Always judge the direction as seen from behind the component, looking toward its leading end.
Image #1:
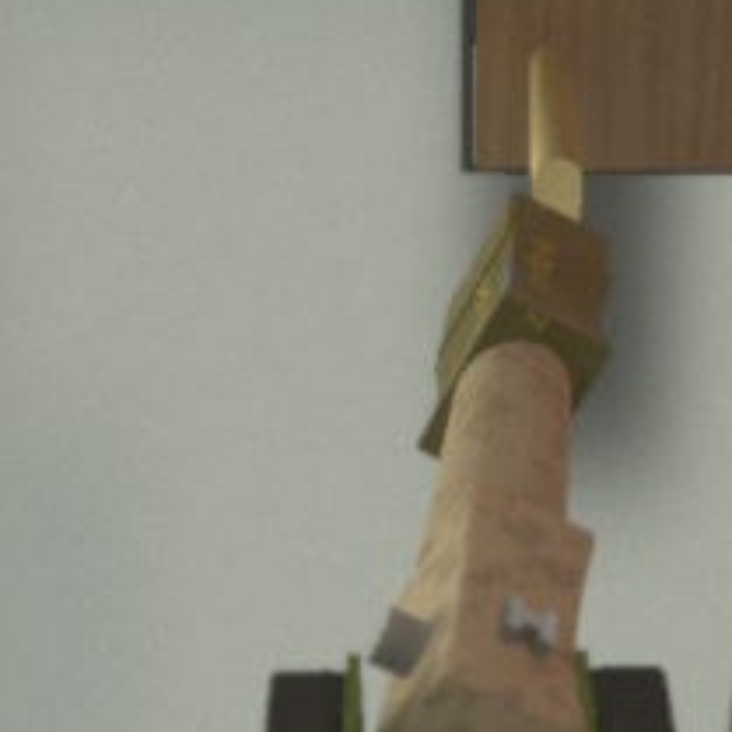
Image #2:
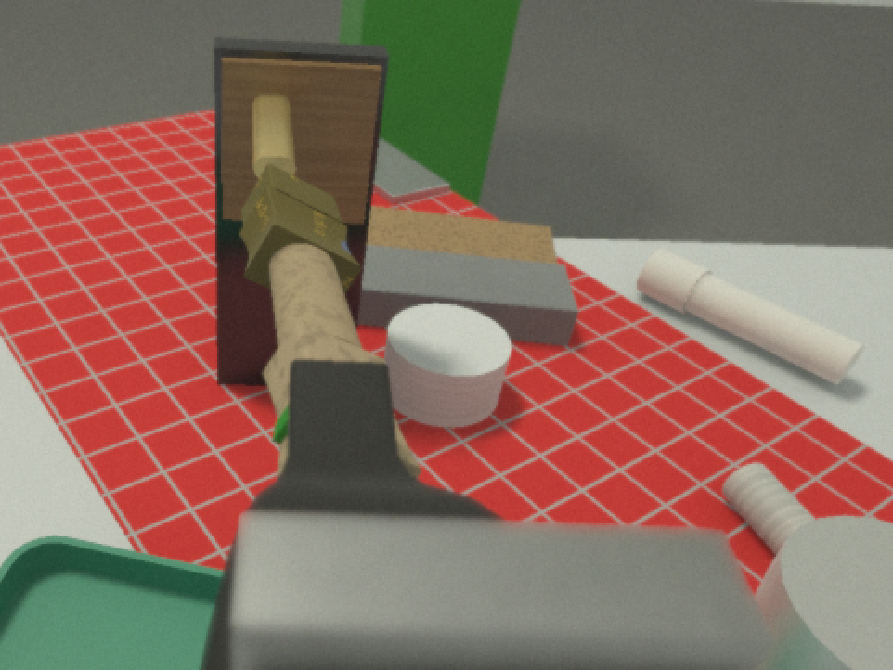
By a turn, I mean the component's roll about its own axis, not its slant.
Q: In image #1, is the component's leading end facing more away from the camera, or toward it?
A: Away

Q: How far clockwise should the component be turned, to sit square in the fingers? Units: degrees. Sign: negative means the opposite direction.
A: -27
